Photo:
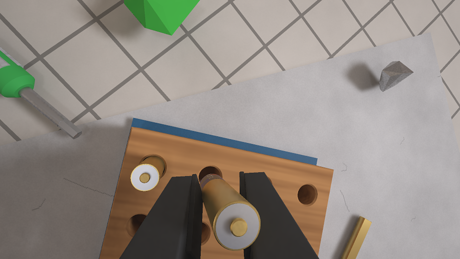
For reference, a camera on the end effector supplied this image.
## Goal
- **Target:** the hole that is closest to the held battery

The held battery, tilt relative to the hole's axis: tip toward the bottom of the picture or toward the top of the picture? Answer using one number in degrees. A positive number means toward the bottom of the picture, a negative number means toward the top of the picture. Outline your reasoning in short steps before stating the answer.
Tip at (211, 186)
30 mm back along its center line: (225, 207)
If it were straight, that would be at (227, 212)
The difference has a component of 5.4 px toward the top of the picture
At about 3.67 px/mm, that's 5.4 / 3.67 = 1.5 mm
Its back end leans asin(1.5 / 30) = 3° that way, so its tip points toward the bottom of the picture
Answer: 3
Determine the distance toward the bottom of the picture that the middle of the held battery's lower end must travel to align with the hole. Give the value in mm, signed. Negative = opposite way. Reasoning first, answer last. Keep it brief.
Tip at (211, 186), hole at (209, 177)
Gap along the axis ≈ 21.9 mm
Pushed straight in, it lands at (205, 176)
Its miss has a component of 1.6 px toward the top of the picture
Scale that way ≈ 1.99 px/mm
Offset = 1.6 / 1.99 = 0.8 mm
Answer: 0.8
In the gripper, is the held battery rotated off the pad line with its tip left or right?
left
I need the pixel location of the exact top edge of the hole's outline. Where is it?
(209, 166)
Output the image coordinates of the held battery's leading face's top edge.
(211, 174)
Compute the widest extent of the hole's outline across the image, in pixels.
23
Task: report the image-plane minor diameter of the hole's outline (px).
22
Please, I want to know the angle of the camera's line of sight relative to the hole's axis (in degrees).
14
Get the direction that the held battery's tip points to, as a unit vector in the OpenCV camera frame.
[-0.21, 0.06, 0.98]
